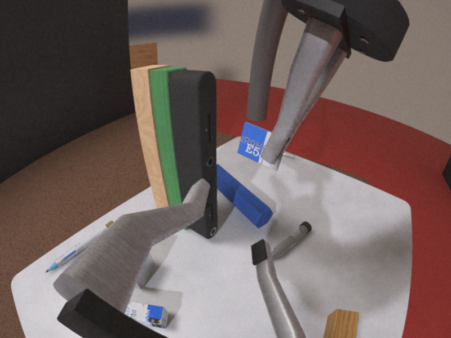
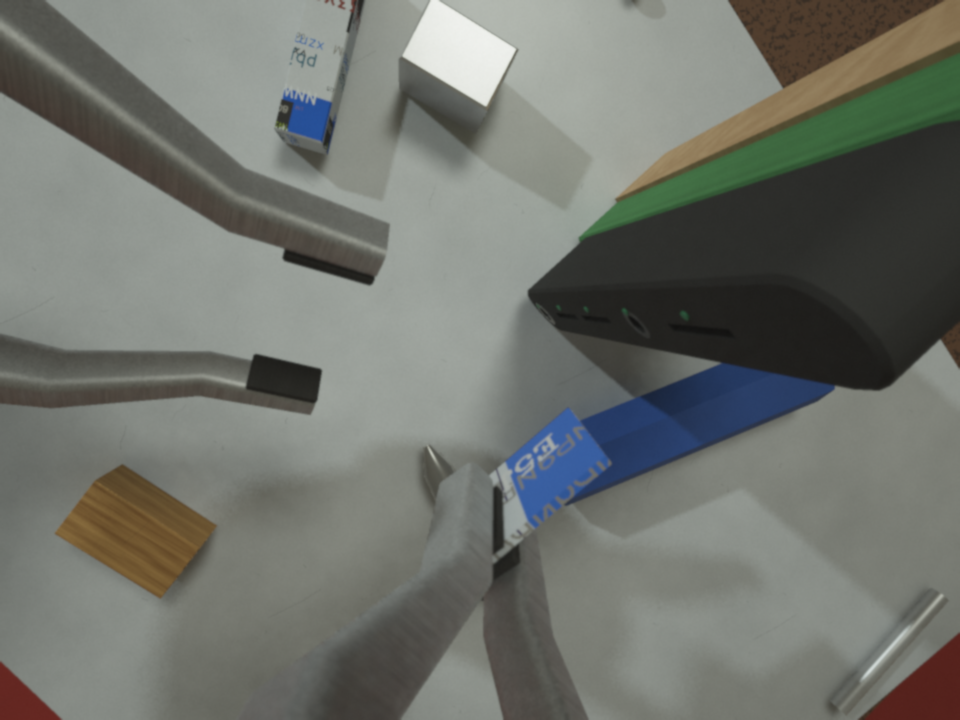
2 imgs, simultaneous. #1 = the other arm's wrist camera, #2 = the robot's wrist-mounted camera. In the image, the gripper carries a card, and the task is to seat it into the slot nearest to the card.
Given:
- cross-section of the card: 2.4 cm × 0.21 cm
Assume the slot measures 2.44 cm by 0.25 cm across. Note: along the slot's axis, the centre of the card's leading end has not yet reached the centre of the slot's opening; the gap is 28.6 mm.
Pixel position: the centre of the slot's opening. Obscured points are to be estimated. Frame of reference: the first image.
(209, 128)
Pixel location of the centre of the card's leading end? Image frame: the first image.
(241, 137)
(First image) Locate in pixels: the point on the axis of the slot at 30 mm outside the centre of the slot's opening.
(243, 138)
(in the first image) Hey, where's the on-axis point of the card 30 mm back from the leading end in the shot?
(279, 154)
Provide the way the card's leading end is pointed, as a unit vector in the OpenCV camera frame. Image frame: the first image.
[-0.83, -0.43, 0.36]
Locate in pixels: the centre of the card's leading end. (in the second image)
(588, 432)
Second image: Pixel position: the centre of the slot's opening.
(698, 330)
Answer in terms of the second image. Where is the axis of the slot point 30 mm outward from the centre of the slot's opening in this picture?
(583, 437)
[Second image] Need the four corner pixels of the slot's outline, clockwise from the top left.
(666, 323), (728, 329), (737, 340), (674, 332)
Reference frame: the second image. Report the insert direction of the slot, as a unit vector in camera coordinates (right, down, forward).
[0.74, -0.67, 0.03]
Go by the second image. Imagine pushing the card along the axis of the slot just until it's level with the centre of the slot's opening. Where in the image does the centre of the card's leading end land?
(698, 330)
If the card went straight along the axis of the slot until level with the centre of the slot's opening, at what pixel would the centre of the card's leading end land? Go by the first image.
(209, 128)
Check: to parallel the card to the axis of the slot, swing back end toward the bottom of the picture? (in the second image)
Yes
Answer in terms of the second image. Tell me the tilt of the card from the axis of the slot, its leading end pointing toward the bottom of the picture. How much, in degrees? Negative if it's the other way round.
2
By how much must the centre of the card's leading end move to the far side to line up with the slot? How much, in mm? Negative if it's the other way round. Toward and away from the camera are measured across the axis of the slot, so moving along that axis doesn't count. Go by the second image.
0.0
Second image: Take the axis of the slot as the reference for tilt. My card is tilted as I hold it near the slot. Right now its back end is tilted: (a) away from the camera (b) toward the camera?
a
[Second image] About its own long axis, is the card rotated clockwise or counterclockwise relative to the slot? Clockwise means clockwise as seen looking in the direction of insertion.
Clockwise
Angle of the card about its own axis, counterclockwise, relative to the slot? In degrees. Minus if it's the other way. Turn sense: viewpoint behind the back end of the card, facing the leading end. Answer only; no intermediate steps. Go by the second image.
-7
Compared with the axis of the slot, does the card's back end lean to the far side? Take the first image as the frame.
Yes
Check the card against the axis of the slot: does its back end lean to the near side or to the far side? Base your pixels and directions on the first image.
Far side
